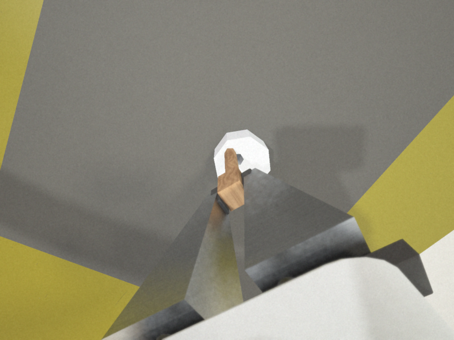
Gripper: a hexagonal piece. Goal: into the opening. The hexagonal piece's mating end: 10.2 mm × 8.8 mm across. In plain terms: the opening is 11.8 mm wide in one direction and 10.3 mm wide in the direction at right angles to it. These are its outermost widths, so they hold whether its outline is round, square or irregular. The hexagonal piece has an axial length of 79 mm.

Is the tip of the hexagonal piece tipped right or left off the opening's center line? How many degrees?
0 deg
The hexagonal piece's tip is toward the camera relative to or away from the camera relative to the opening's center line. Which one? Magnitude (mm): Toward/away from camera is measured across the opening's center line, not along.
7.1 mm toward
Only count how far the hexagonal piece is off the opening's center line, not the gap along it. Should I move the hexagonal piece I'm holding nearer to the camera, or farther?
I should move it farther.
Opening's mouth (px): (237, 159)
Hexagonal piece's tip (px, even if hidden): (230, 152)
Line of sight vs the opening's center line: 21 deg
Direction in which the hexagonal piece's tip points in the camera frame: [-0.04, -0.38, 0.92]
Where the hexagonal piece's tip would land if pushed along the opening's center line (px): (230, 152)
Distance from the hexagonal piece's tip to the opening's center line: 8.8 mm
